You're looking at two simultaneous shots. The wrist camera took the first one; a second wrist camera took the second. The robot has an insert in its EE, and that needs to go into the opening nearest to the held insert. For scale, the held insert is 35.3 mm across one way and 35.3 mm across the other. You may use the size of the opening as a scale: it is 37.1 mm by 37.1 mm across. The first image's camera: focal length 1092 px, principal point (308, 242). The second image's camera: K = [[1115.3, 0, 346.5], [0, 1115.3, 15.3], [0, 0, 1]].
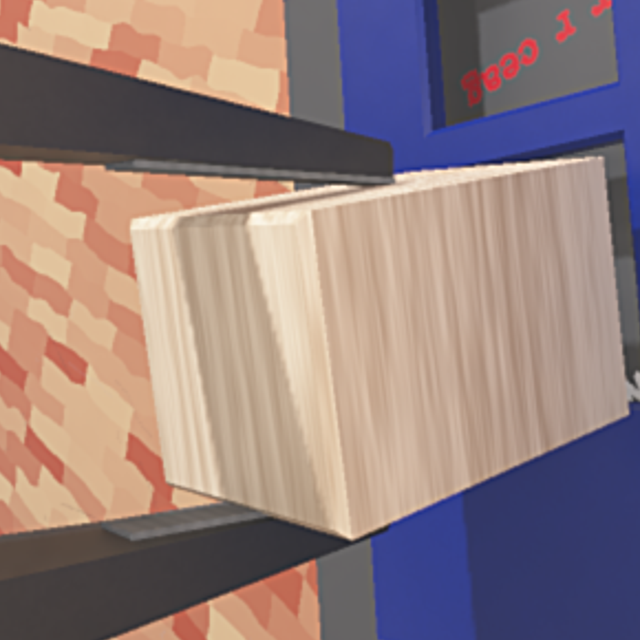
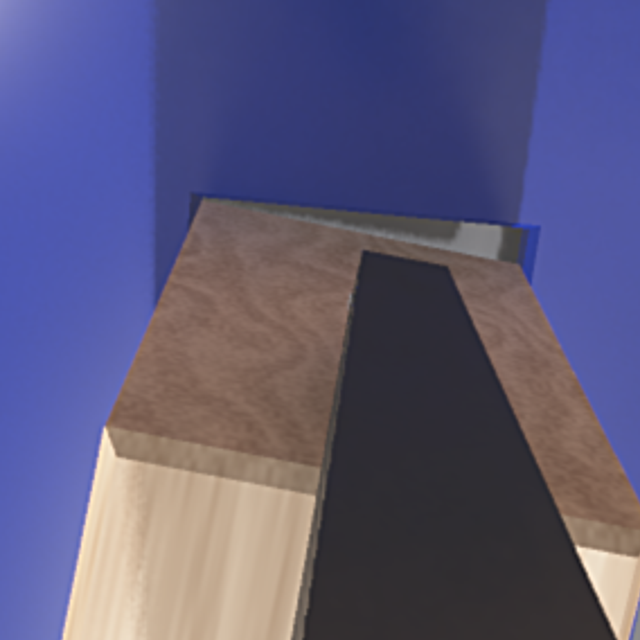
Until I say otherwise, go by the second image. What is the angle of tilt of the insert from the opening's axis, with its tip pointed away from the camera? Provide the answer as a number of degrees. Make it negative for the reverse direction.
10
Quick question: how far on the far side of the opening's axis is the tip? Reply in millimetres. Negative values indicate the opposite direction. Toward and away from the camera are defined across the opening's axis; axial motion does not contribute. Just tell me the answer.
-0.7
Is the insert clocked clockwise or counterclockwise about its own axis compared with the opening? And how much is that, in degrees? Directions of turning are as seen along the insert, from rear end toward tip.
Clockwise, 6°
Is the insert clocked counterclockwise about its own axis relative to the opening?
No
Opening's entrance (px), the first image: (526, 280)
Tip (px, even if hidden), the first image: (518, 282)
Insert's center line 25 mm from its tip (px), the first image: (399, 316)
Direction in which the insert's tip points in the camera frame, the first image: [0.75, -0.16, 0.64]
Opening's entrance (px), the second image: (348, 362)
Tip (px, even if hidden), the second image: (328, 380)
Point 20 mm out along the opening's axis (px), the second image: (348, 478)
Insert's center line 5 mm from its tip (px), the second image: (328, 400)
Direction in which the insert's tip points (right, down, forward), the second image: [-0.01, -0.11, 0.99]
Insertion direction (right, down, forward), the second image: [0.00, -0.27, 0.96]
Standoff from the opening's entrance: 4.7 mm
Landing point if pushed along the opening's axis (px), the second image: (329, 356)
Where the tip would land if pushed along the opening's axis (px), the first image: (538, 282)
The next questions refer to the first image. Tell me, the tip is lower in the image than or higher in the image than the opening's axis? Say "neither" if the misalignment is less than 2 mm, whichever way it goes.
neither
